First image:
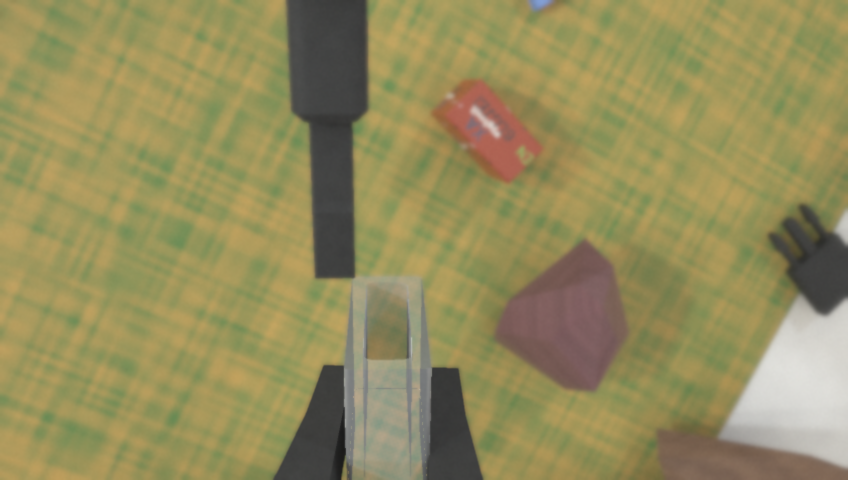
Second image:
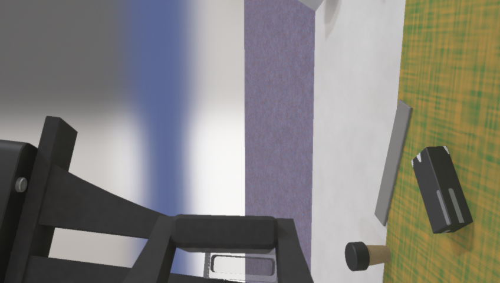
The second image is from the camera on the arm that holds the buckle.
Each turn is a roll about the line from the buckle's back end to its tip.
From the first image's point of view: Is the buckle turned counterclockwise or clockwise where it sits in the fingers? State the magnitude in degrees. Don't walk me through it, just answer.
0 degrees
